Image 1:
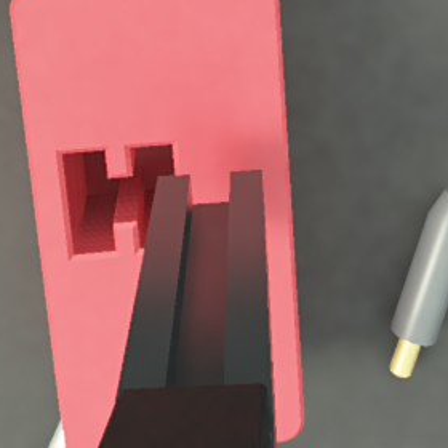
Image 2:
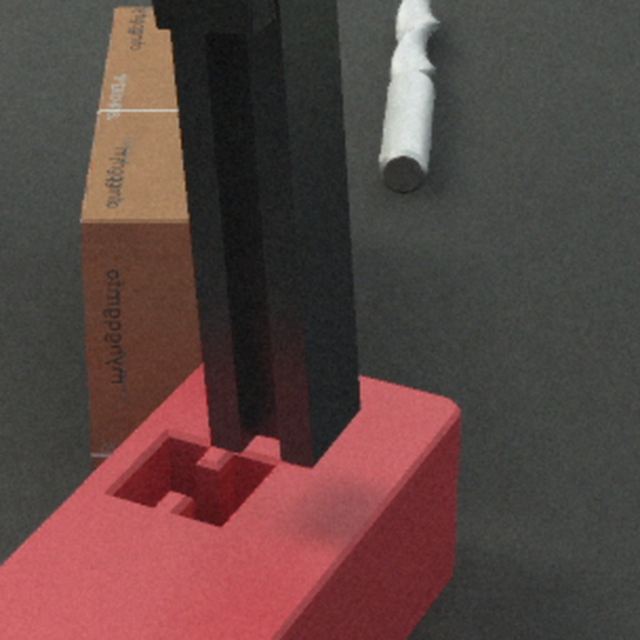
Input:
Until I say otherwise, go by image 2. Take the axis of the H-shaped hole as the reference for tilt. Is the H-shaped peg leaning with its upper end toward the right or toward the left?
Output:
Its upper end is leaning toward the left.
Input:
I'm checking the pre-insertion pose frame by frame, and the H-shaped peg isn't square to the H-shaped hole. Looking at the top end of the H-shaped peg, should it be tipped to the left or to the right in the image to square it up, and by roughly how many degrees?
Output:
To the right, about 4°
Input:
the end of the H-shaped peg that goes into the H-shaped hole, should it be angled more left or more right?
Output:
left
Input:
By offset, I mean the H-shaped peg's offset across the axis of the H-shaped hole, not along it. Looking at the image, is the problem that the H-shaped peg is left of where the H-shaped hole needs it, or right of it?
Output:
It's right of it.
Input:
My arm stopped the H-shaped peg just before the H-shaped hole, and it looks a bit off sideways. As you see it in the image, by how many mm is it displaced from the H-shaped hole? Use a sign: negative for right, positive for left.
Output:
-16 mm
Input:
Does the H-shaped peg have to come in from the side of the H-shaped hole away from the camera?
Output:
No
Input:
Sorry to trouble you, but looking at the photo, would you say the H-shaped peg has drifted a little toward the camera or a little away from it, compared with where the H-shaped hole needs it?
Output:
toward
